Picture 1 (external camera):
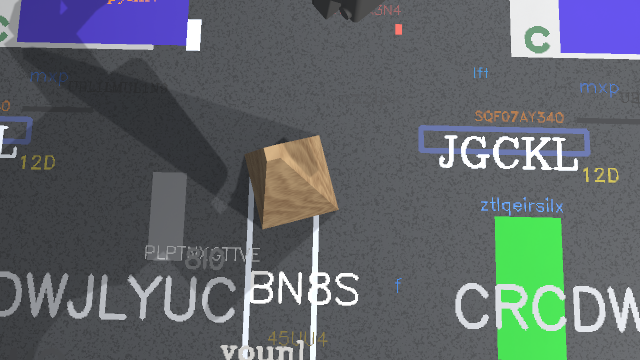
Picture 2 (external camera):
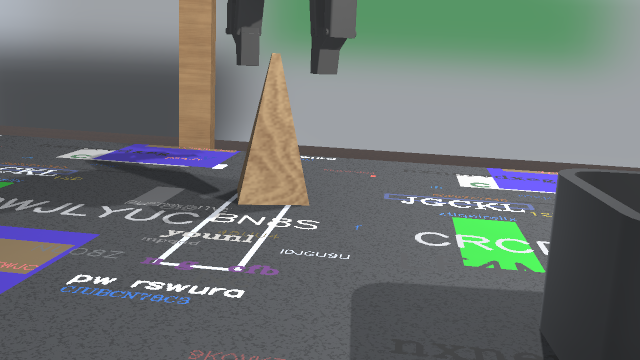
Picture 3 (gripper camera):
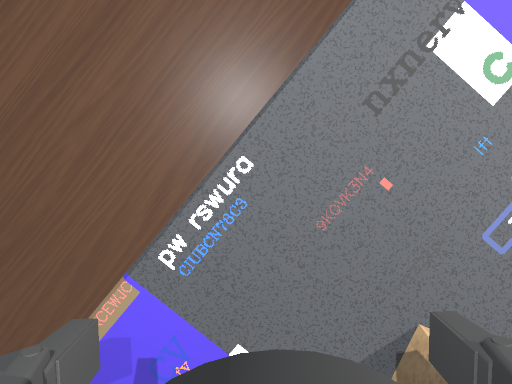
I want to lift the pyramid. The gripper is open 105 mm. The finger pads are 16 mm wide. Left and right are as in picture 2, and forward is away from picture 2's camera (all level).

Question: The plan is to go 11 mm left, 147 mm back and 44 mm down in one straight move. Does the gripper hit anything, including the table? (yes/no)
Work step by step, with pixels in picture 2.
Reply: Path of the gripper's tip: [282, 69] to [242, 160]
Height above the table: 72 mm to 29 mm
Nothing is in the way.
Answer: no
